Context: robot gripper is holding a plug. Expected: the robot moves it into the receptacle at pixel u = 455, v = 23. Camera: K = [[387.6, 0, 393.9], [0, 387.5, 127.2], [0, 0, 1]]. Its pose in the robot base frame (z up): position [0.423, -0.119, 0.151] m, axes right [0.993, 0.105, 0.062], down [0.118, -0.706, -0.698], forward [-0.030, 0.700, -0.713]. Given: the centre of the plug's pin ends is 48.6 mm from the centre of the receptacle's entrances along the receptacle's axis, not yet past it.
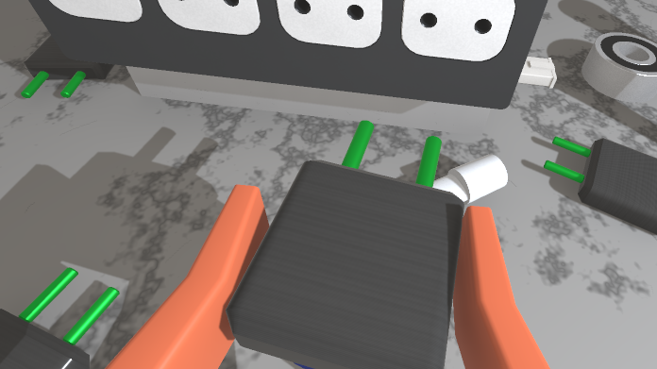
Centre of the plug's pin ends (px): (400, 132)
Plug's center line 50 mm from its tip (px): (341, 317)
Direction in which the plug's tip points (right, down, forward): [0.23, -0.68, 0.70]
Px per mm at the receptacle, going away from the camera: 2.6
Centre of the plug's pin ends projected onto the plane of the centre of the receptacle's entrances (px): (412, 36)

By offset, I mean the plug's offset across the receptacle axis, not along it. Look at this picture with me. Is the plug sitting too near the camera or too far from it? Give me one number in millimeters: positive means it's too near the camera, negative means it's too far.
-6 mm

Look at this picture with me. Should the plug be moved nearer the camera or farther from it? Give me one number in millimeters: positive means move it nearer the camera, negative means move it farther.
+6 mm

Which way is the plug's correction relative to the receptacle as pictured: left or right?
Right

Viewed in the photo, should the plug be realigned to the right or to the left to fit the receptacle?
Right

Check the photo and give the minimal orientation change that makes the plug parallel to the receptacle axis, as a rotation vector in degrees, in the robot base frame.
[0, 0, 7]

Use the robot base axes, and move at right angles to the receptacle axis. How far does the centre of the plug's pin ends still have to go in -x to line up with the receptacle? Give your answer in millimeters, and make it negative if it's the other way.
-14

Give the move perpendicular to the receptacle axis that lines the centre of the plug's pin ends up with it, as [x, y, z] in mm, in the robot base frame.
[14.3, 0.0, 7.3]

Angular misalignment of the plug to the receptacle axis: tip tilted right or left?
Right

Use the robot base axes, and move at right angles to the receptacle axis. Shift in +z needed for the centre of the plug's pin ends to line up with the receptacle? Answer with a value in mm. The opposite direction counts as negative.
+7

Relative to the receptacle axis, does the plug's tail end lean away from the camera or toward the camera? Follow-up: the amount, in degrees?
Toward, 1°

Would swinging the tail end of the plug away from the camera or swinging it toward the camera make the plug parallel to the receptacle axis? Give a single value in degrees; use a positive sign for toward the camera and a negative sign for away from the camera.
-1

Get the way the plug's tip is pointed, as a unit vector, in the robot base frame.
[0.13, 0.99, -0.01]
